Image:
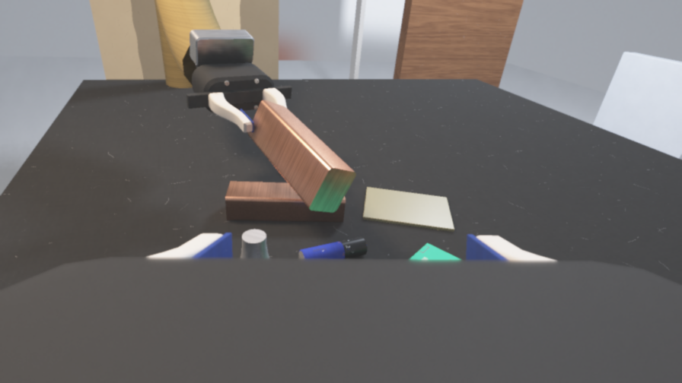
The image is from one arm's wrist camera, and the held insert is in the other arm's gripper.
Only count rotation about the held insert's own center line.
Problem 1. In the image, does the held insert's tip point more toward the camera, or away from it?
Toward
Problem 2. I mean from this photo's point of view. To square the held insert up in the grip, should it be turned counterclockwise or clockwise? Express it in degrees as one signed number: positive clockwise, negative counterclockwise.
-22
